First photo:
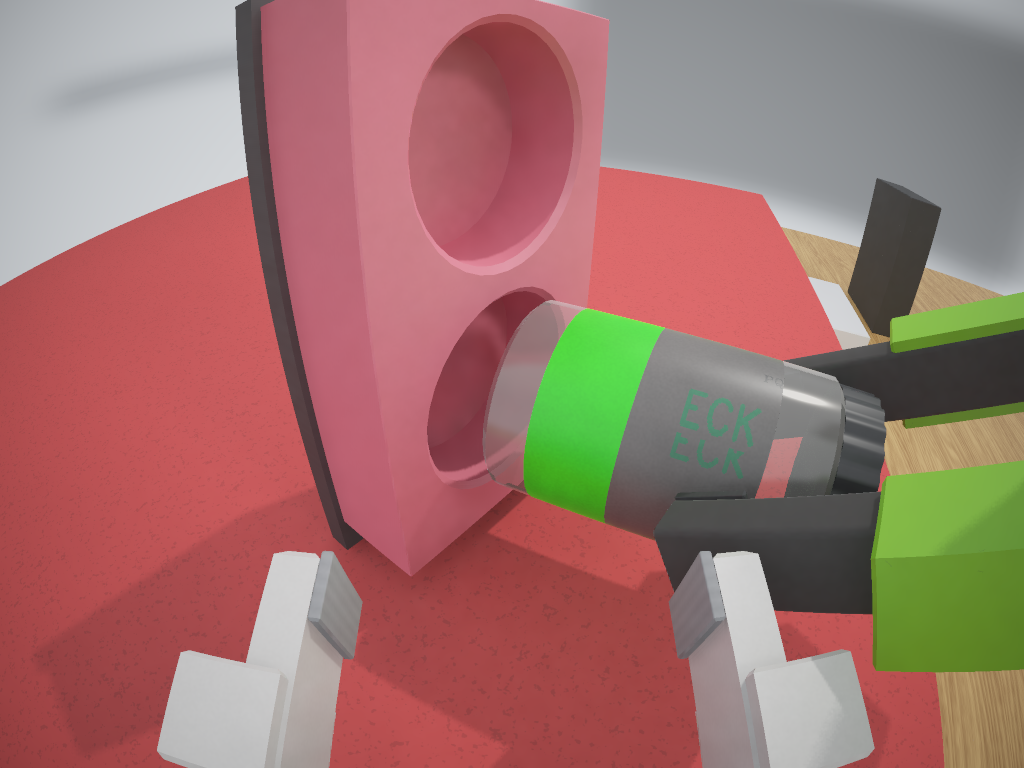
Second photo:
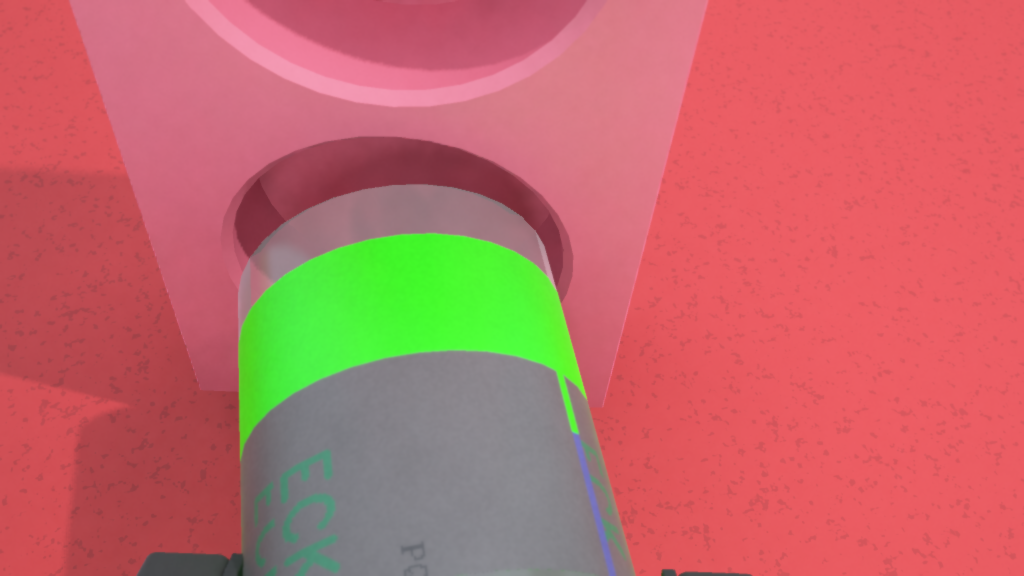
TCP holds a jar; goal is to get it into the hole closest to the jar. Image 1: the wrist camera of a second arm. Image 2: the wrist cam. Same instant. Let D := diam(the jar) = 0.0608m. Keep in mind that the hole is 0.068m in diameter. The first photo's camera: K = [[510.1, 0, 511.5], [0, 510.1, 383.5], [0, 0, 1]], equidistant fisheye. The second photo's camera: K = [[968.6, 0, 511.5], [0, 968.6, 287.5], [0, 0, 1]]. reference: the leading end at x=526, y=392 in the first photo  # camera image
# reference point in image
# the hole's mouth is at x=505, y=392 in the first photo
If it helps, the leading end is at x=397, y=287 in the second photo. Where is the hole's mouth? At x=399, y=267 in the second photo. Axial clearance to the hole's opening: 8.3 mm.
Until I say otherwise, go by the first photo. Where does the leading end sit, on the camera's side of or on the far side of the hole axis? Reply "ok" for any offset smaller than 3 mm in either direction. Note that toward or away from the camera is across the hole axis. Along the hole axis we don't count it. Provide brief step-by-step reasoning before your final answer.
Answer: The first photo: leading end at x=526, y=392, hole at x=505, y=392
The second photo: leading end at x=397, y=287, hole at x=399, y=267
Let g be the gap along the axis, d the offset away from the first photo's camera, and s the offset downward in the first photo
s ≈ -3.0 mm
In the first photo it looks 6.0 mm out along the axis: 0.86 g + 0.51 d + 0.01 s = 6.0
In the second photo it looks 0.0 mm across the axis (right is positive): 0.81 d - 0.58 s = 0.0
Solving: g = 8.3 mm, d = -2.1 mm
Final answer: ok

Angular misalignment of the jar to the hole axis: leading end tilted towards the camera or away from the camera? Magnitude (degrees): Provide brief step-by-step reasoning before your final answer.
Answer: If it were straight, the jar would be seen about 62° from end-on
It's seen about 70° from end-on
Its rear end leans 70 - 62 = 8° away from the camera, so its leading end points towards the camera
Final answer: Towards, 8 deg

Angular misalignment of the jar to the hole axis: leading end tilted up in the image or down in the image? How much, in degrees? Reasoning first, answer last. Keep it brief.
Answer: Leading end at x=526, y=392
50 mm back along its center line: x=679, y=439
If it were straight, that would be at x=668, y=458
The difference has a component of 22.6 px up in the image
At about 3.48 px/mm, that's 22.6 / 3.48 = 6.5 mm
Its rear end leans asin(6.5 / 50) = 7° that way, so its leading end points down in the image
Final answer: Down, 7 deg

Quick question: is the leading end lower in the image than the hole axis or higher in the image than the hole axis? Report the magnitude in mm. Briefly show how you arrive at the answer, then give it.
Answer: Leading end at x=526, y=392, hole at x=505, y=392
Gap along the axis ≈ 8.3 mm
Pushed straight in, it lands at x=506, y=382
Its miss has a component of 9.1 px up in the image
Scale that way ≈ 3.04 px/mm
Offset = 9.1 / 3.04 = 3.0 mm
Final answer: Higher, 3.0 mm
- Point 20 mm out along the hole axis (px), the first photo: x=555, y=416
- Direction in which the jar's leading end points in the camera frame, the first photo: [-0.89, -0.27, 0.37]
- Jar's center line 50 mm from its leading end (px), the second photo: x=430, y=517
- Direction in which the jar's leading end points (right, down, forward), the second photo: [-0.19, -0.77, 0.61]
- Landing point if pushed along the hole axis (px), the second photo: x=400, y=255

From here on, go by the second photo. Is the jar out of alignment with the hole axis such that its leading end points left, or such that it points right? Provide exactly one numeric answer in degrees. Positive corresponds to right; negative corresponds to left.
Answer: -11

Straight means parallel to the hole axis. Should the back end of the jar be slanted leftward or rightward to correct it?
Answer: It should be slanted leftward.
